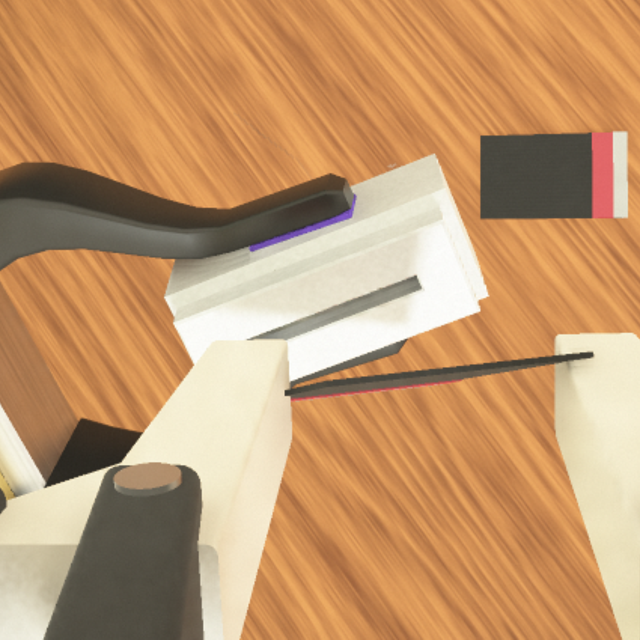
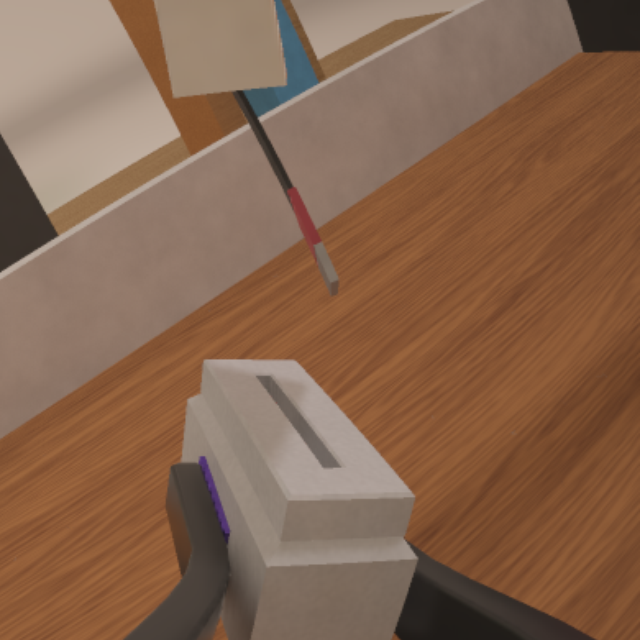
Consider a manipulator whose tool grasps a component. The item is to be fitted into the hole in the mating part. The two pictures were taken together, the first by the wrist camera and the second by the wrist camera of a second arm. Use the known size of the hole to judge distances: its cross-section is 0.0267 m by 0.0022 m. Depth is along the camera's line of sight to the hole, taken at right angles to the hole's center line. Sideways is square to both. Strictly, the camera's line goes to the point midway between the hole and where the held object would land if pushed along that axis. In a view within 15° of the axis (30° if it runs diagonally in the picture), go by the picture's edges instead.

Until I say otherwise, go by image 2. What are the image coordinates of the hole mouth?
(294, 414)
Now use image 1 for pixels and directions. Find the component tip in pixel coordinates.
(335, 393)
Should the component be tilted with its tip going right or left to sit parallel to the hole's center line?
Right
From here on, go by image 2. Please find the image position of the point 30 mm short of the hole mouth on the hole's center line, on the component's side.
(321, 158)
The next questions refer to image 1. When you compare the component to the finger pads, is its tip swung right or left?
Left
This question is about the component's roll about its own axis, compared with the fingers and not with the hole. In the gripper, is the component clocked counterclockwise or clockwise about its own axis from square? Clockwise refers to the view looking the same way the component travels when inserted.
Counterclockwise
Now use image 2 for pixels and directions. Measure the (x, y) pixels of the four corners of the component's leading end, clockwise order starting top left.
(330, 283), (339, 279), (337, 294), (331, 296)
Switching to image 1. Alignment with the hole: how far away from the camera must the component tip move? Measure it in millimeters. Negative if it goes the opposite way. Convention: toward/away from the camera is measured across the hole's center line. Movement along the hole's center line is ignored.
-2.7
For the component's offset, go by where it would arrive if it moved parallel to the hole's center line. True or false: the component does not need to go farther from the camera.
True
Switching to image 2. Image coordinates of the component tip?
(334, 289)
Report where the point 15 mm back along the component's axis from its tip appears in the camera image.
(278, 171)
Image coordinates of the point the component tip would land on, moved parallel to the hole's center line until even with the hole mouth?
(317, 414)
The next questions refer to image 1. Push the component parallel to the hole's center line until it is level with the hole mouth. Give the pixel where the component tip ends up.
(333, 336)
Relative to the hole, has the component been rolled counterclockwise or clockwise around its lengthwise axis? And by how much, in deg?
20° clockwise
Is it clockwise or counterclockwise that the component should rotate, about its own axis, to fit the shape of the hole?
Counterclockwise
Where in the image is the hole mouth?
(326, 318)
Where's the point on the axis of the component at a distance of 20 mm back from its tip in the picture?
(384, 383)
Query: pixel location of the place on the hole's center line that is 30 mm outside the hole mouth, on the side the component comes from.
(327, 436)
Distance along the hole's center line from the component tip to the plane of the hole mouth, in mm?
15.4 mm
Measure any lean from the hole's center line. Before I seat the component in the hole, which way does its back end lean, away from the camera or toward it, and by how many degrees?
Toward the camera, by 32 degrees.
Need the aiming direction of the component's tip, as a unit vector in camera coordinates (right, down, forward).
[-0.23, 0.19, 0.95]
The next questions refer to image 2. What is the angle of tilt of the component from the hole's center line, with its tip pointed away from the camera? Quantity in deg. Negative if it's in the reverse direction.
-17
